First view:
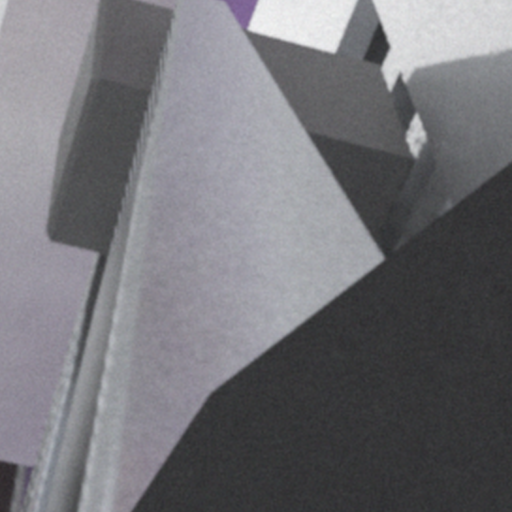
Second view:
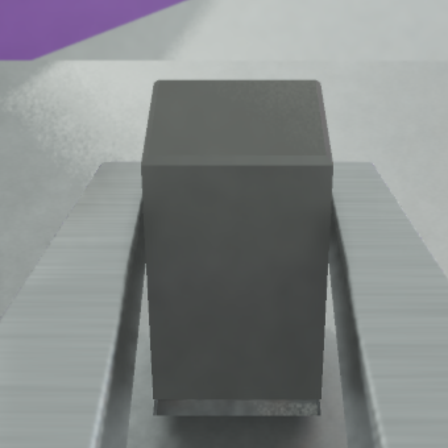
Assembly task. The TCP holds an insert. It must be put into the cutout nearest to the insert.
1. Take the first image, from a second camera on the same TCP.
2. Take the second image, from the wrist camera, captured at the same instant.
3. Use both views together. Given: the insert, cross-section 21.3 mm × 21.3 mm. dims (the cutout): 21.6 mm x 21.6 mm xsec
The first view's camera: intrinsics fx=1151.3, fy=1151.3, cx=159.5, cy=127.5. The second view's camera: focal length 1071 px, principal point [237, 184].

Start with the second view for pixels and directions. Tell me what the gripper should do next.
It's lined up and straight, so push it straight in.
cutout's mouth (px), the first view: [381, 189]
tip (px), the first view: [366, 185]
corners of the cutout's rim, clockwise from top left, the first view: [400, 69], [436, 164], [361, 316], [336, 209]
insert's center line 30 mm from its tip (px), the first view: [122, 123]
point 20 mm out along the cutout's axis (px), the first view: [220, 148]
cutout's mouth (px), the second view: [237, 361]
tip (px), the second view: [237, 349]
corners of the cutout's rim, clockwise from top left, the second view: [162, 312], [311, 312], [321, 415], [152, 415]
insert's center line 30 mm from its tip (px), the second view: [237, 157]
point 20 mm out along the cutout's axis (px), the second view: [237, 239]
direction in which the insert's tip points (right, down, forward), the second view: [0.00, 0.86, 0.51]
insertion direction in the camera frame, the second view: [0.00, 0.86, 0.51]
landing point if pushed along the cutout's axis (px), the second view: [237, 360]
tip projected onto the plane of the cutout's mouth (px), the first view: [381, 188]
